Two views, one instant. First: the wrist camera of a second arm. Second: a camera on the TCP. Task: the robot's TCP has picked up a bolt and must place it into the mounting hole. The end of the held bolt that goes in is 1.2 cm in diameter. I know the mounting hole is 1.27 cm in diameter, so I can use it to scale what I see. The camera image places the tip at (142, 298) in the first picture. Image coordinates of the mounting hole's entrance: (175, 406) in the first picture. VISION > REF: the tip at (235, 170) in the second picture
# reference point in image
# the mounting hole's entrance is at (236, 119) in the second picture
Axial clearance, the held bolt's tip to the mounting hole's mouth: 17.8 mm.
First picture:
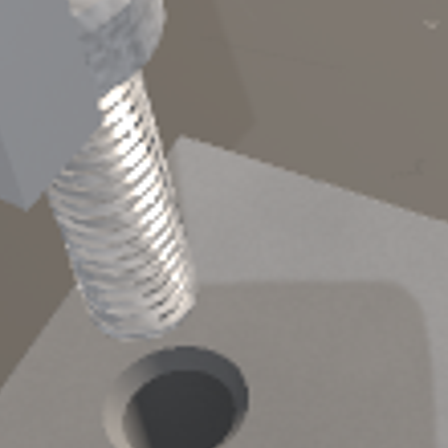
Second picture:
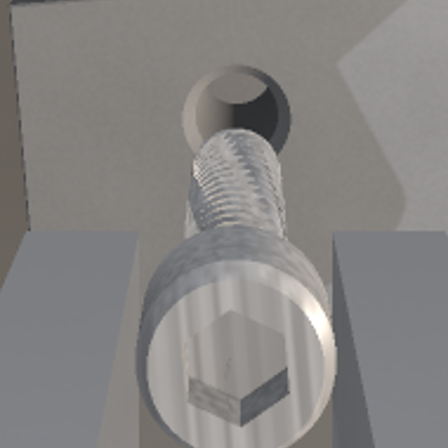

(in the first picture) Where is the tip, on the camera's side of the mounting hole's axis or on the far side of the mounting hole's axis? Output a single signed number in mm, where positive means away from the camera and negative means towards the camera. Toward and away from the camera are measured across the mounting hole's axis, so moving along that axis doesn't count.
-0.3
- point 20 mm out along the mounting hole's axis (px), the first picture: (137, 281)
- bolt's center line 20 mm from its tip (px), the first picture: (99, 154)
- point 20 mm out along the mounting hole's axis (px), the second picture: (236, 175)
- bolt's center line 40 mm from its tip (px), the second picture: (235, 350)
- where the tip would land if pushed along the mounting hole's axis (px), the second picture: (235, 120)
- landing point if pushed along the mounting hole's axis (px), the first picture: (176, 407)
